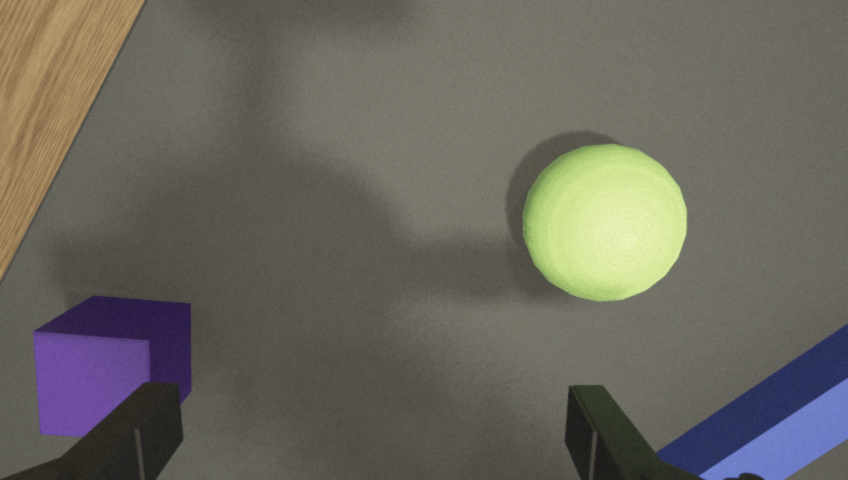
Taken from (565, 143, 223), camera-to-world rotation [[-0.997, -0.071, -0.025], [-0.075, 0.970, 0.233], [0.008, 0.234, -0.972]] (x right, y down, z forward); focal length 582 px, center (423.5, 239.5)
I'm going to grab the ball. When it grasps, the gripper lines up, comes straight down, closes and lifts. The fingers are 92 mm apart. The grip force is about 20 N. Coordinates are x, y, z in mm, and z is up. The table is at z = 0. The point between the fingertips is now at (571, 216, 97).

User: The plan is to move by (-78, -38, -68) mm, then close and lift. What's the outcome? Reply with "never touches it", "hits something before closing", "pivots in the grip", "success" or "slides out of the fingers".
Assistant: success

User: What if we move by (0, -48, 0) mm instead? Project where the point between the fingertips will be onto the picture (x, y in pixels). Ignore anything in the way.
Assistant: (386, 213)

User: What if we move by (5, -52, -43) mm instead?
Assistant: (377, 173)
